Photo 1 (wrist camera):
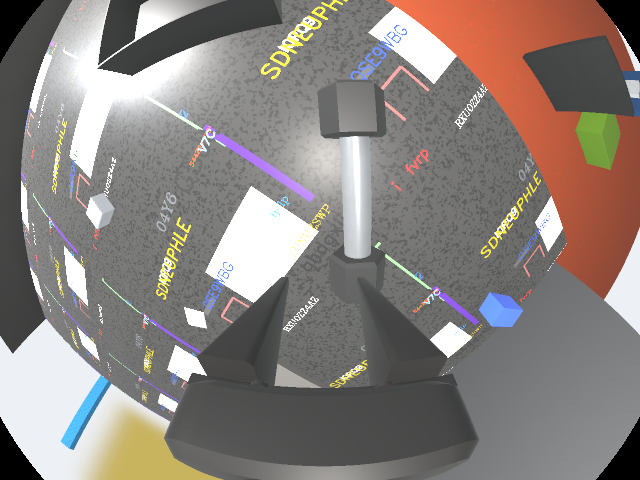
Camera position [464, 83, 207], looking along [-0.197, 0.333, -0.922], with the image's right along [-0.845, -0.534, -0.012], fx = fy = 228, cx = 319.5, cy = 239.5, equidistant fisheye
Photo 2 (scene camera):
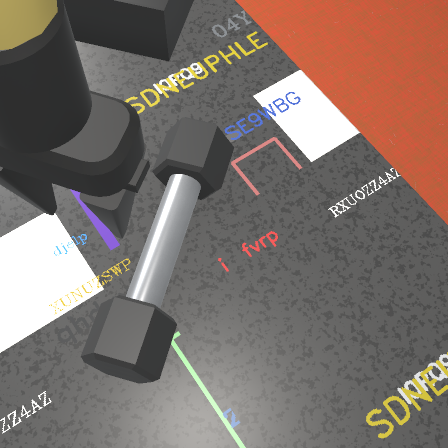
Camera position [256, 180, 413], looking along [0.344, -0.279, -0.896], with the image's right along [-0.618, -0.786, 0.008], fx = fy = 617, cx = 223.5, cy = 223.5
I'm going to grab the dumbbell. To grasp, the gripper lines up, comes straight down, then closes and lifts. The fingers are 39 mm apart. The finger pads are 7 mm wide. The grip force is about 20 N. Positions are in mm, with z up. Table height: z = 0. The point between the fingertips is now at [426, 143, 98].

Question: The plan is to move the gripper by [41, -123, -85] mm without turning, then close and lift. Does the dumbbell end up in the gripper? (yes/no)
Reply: no

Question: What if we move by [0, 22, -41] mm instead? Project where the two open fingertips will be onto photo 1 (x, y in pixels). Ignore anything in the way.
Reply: [282, 271] and [333, 272]

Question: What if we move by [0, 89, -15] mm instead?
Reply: [243, 342] and [288, 345]
